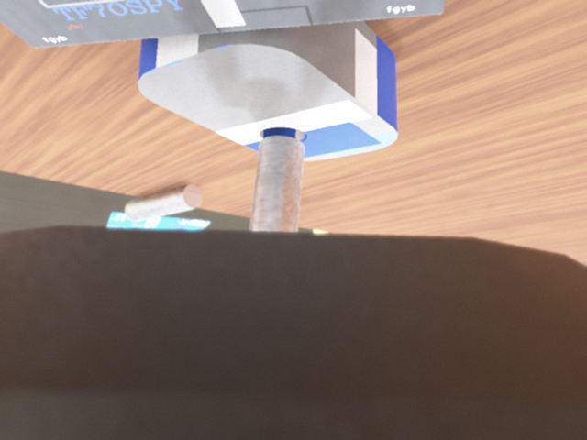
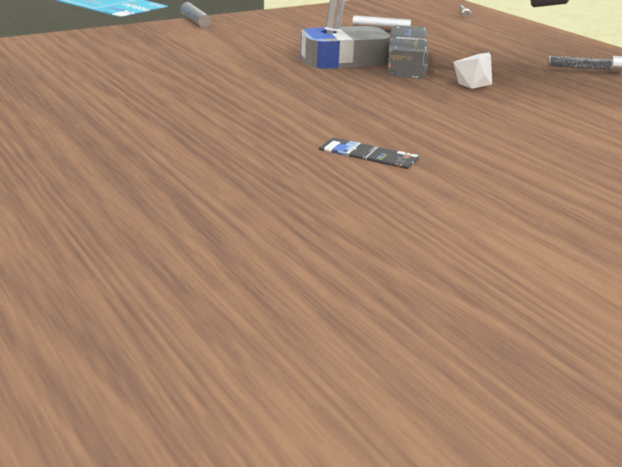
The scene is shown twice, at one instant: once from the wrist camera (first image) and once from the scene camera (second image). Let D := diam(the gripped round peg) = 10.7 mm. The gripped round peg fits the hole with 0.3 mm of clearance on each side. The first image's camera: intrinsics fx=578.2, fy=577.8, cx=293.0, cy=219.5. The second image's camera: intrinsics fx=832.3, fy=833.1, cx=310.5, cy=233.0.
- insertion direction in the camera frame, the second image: [-0.04, 0.88, 0.47]
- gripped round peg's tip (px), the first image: [282, 146]
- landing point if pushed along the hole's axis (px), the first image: [282, 132]
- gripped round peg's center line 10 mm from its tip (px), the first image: [278, 185]
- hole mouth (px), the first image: [282, 136]
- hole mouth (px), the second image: [329, 31]

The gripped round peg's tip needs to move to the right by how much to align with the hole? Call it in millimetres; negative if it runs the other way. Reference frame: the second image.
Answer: -2.4

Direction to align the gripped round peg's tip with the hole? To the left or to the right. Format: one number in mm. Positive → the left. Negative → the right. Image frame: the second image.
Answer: 2.4
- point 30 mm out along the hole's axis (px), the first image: [279, 260]
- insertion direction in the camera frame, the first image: [0.02, -0.98, 0.21]
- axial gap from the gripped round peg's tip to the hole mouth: 3.4 mm
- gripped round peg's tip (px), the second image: [332, 27]
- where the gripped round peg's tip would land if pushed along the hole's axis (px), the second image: [332, 32]

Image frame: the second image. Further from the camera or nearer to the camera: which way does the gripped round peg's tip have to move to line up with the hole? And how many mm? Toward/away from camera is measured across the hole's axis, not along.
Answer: 0.7 mm further

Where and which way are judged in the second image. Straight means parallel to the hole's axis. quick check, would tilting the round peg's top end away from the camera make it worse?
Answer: yes

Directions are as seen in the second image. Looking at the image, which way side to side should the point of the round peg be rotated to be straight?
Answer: Right

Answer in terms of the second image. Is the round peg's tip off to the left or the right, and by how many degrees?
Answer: The left, 7°
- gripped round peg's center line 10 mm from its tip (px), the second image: [335, 13]
